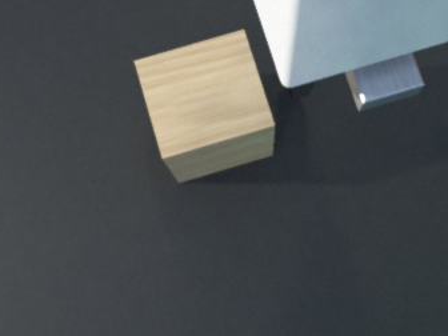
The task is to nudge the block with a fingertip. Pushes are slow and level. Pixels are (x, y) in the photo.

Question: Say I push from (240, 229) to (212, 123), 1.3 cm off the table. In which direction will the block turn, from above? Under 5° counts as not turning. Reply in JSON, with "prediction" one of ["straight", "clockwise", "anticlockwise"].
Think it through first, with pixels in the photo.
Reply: In the photo, it goes mostly up.
The center of mass is at (209, 111). Projected to the push's height, it's at (210, 117).
The push's line passes through the center of mass.
Pushing up, through the center of mass, slides it with almost no turn.
Answer: {"prediction": "straight"}
